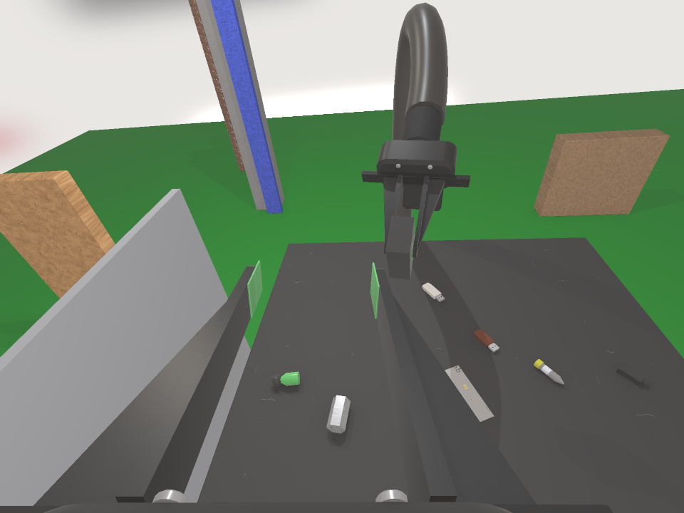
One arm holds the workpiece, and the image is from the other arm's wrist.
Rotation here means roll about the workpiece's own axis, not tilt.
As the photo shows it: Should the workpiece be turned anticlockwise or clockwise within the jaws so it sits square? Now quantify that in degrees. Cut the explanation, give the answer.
0°

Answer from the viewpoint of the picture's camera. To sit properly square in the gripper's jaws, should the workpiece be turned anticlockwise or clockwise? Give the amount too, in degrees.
0°

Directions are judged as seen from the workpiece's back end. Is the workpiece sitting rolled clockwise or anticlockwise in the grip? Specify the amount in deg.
0°
